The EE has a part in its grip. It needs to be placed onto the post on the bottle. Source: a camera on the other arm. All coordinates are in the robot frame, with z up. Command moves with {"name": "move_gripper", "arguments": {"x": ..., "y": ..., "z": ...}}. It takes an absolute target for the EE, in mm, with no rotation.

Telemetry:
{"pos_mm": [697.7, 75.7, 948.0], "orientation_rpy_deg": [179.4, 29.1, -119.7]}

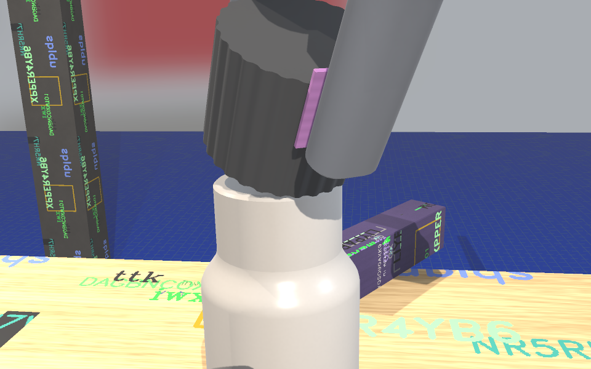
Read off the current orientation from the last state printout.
[179.4, 29.1, -119.7]
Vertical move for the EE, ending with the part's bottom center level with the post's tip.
{"name": "move_gripper", "arguments": {"x": 697.7, "y": 75.7, "z": 938.5}}
